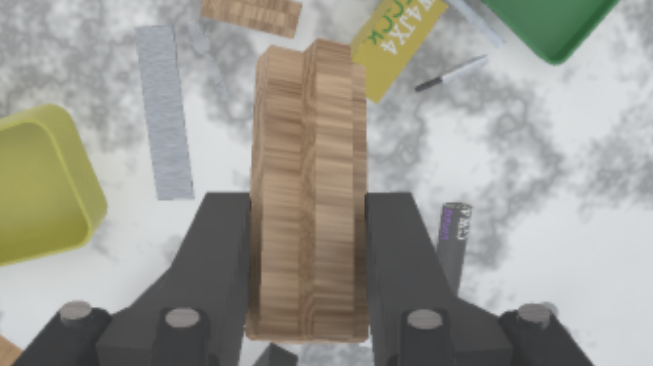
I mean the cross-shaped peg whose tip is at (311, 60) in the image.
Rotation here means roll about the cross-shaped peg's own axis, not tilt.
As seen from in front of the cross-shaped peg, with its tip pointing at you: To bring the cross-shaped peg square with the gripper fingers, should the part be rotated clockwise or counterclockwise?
Clockwise
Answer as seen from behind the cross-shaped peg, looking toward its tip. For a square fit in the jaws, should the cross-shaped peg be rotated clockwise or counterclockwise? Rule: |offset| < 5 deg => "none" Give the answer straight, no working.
Counterclockwise
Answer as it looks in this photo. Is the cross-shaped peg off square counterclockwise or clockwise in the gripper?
Clockwise
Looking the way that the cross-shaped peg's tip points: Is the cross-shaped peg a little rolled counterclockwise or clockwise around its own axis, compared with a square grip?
Clockwise
